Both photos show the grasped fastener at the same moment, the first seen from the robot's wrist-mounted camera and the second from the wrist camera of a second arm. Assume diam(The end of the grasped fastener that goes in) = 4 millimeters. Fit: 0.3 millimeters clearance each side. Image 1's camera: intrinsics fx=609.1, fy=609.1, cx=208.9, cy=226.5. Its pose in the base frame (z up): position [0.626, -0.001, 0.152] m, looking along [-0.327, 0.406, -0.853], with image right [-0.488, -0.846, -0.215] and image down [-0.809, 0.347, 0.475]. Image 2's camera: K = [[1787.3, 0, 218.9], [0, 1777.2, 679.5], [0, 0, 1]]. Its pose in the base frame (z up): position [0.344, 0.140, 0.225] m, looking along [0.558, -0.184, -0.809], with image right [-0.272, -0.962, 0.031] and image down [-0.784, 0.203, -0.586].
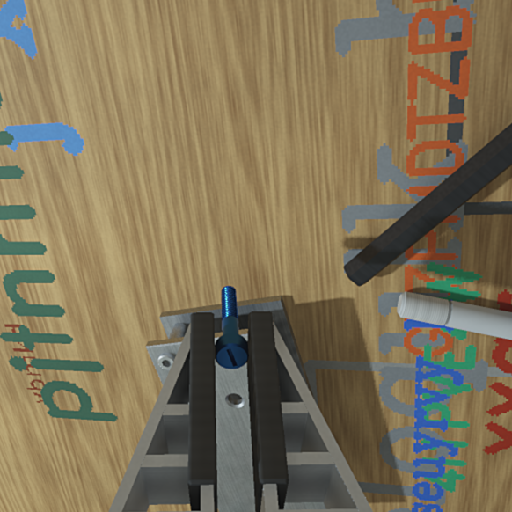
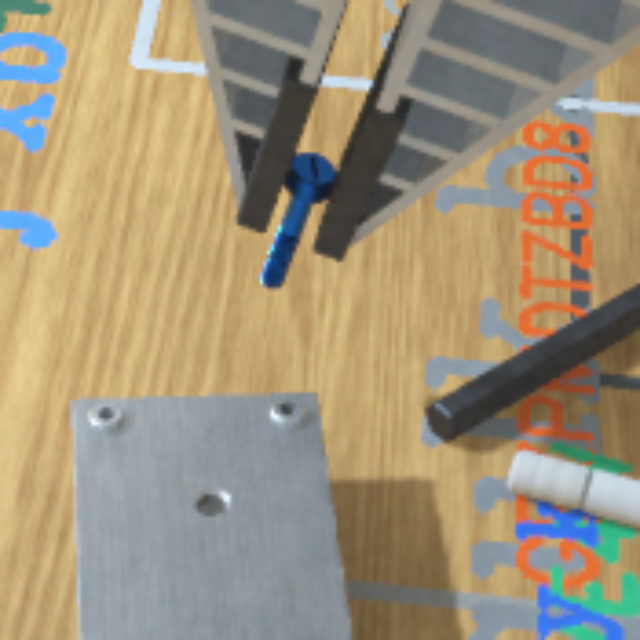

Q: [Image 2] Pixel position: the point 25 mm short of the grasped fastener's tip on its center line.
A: (314, 168)

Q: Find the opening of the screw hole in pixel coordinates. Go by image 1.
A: (234, 400)

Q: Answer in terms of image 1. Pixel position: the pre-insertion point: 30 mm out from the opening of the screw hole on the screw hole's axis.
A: (214, 483)

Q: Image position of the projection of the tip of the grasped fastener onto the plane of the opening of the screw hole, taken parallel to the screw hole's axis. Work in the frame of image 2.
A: (269, 311)

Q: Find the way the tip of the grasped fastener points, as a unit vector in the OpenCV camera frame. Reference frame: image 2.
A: [-0.24, 0.52, 0.82]

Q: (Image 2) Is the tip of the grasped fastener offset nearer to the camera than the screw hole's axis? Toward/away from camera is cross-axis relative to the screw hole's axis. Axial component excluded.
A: No

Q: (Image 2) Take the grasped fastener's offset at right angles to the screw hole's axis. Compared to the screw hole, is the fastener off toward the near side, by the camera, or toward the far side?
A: Toward the far side, 43.9 mm.

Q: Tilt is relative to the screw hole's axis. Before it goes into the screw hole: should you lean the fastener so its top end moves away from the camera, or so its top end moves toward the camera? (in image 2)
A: away

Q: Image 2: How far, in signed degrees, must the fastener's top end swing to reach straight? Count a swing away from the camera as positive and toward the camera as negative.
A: +3.0°

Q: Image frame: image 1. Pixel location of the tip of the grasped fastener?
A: (228, 291)

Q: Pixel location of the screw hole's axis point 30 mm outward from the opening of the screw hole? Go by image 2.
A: (217, 361)

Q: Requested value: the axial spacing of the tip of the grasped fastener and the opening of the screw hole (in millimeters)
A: 6.6 mm

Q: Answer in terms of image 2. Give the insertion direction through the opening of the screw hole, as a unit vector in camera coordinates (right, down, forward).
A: [-0.03, 0.59, 0.81]

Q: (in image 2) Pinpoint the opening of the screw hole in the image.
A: (212, 502)

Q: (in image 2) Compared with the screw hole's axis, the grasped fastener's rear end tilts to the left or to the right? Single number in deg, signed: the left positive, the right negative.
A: -12.2

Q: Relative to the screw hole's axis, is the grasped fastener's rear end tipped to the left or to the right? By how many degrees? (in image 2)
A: Right, 12.2 degrees

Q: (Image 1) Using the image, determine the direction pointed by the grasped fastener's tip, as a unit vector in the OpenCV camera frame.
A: [0.00, -0.49, 0.87]

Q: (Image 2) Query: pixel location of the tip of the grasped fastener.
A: (271, 281)

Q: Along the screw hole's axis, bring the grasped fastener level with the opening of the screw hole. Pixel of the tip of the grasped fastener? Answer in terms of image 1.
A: (233, 277)
